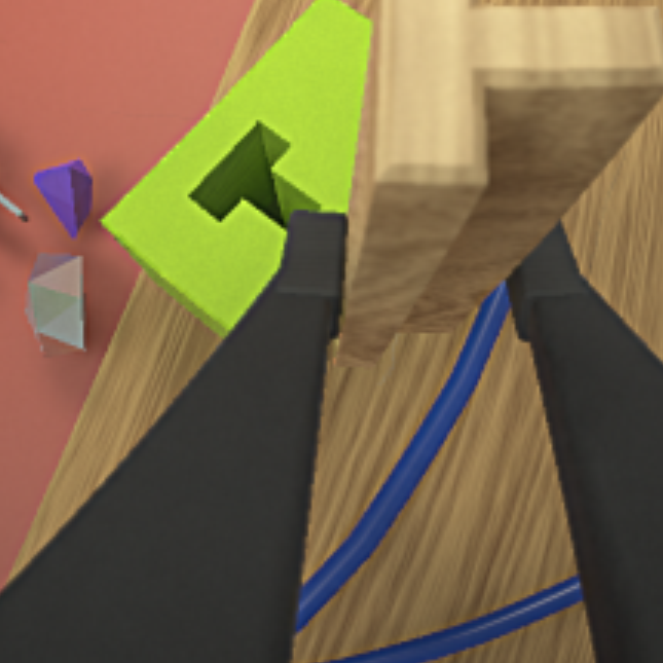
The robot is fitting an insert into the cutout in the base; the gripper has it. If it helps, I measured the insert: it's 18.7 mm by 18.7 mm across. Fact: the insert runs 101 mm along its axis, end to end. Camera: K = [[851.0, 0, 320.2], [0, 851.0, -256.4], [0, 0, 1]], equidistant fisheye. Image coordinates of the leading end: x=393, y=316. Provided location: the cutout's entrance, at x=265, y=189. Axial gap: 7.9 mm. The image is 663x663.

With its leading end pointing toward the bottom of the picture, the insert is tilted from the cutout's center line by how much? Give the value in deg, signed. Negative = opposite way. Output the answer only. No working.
-1
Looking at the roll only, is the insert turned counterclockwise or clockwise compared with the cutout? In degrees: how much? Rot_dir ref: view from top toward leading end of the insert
34 degrees counterclockwise
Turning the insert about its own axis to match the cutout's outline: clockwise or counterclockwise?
Clockwise
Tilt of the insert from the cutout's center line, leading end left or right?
Left
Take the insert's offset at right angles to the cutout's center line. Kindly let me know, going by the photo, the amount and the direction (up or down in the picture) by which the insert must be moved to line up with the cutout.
Up, 26 mm
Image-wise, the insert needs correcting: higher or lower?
Higher
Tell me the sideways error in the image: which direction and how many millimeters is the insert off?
Right, 22 mm
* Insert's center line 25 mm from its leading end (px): x=409, y=287
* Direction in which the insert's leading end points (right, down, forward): [-0.01, 0.75, 0.67]
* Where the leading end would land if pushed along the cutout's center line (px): x=391, y=323
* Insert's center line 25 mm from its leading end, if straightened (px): x=401, y=286
